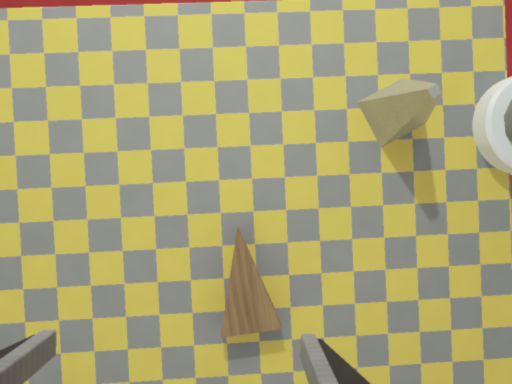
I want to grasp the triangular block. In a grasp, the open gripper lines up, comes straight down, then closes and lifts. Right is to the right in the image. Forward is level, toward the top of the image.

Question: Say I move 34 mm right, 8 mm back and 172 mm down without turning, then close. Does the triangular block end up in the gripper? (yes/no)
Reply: yes
